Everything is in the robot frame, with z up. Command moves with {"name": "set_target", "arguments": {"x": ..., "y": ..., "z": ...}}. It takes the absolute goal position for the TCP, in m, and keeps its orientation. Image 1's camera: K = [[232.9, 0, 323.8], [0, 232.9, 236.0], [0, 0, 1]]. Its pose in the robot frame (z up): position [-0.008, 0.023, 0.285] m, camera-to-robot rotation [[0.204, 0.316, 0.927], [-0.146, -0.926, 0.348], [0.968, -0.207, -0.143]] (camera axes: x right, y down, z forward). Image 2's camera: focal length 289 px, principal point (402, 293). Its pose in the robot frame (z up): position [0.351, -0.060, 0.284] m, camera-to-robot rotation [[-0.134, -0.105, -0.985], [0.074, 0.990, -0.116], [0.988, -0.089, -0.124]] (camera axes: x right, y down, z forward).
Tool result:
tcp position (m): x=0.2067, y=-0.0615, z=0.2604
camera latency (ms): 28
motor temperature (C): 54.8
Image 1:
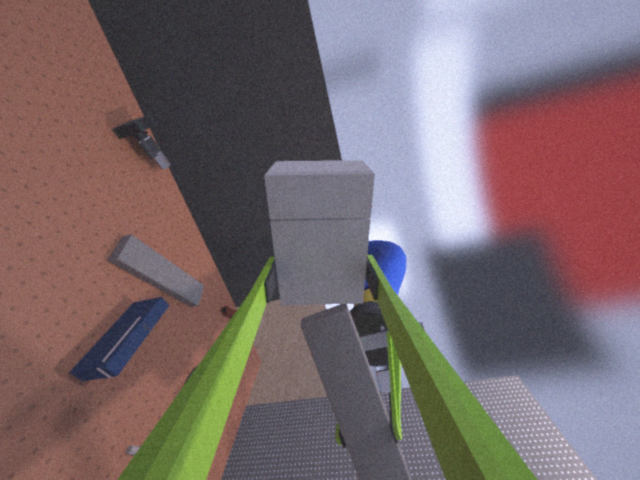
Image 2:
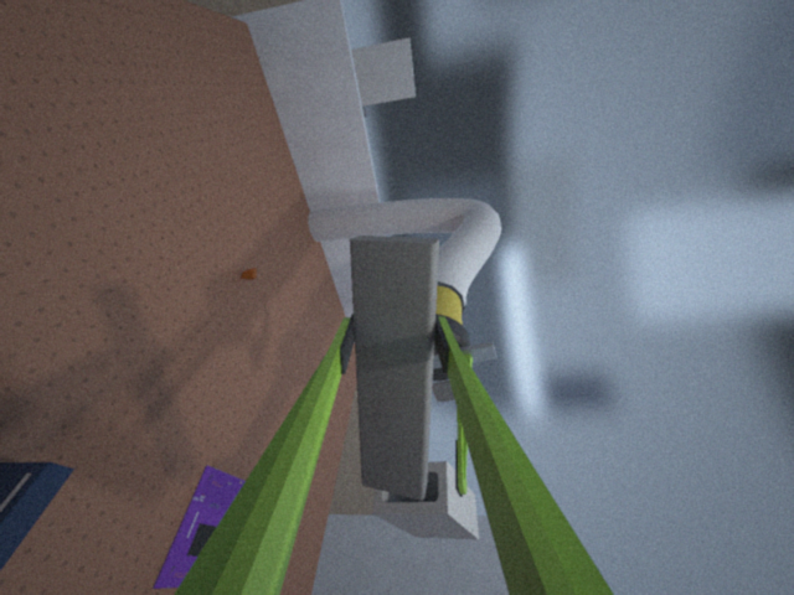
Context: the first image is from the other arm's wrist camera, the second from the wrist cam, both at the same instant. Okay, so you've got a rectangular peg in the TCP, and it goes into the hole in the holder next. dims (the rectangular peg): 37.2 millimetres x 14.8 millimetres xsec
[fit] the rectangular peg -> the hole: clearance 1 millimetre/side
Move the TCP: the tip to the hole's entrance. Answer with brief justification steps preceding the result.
Now at x=0.2067, y=-0.0615, z=0.2604
Move by x=-0.0223, y=0.0148, z=0.0054
x: 0.2067 - 0.0223 = 0.1844
y: -0.0615 + 0.0148 = -0.0467
z: 0.2604 + 0.0054 = 0.2658
Answer: {"name": "set_target", "arguments": {"x": 0.1844, "y": -0.0467, "z": 0.2658}}
